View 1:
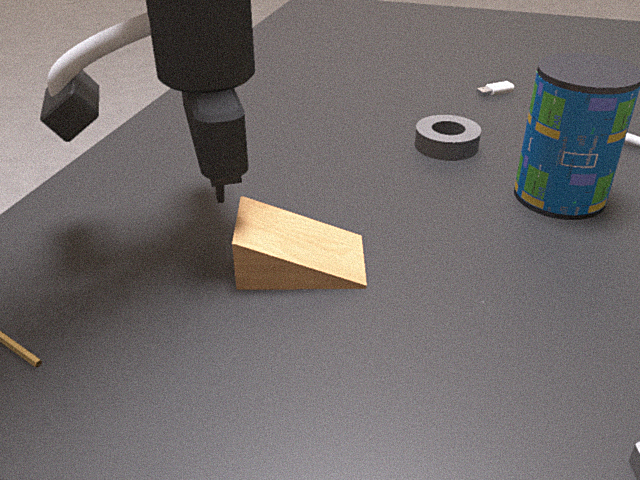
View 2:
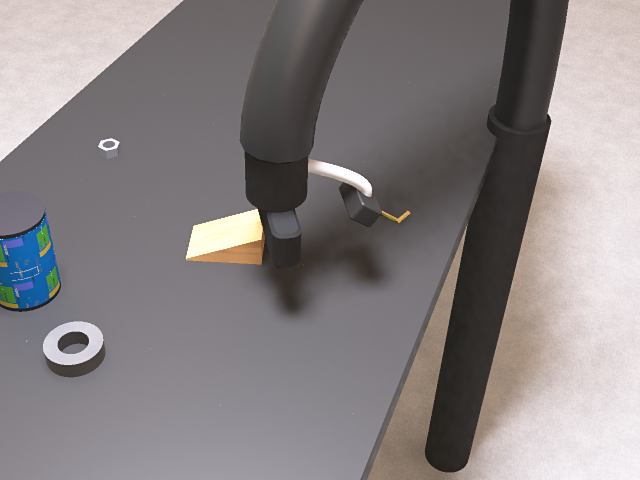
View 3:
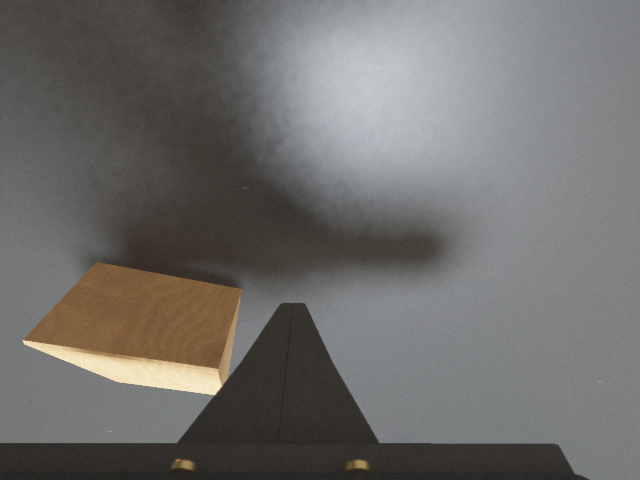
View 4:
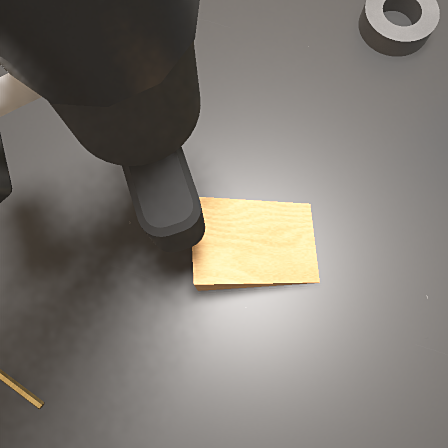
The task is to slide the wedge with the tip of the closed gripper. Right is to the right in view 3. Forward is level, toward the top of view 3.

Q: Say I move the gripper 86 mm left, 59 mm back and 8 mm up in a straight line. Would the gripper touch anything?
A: Yes
